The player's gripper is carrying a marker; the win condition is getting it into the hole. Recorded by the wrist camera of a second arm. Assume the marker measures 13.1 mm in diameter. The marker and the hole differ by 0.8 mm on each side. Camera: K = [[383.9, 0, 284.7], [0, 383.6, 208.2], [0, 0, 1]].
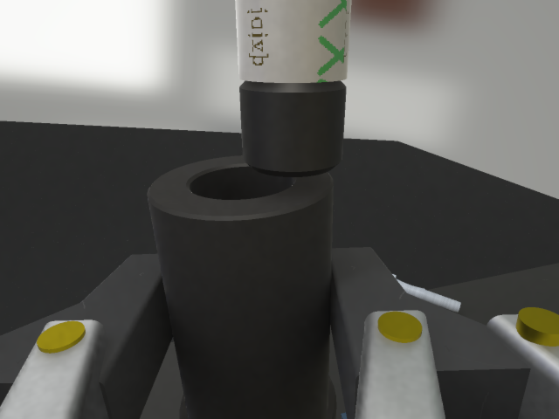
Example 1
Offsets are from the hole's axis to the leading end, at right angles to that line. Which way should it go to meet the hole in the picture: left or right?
Left
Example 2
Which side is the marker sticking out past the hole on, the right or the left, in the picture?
right
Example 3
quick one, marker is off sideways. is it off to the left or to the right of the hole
to the right
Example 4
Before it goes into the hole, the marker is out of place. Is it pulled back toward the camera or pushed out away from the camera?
Pulled back
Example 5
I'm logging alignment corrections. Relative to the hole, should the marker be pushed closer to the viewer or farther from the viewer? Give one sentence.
It should be pushed farther from the viewer.
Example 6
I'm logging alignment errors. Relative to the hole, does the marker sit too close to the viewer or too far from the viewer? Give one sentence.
It sits too close to the viewer.
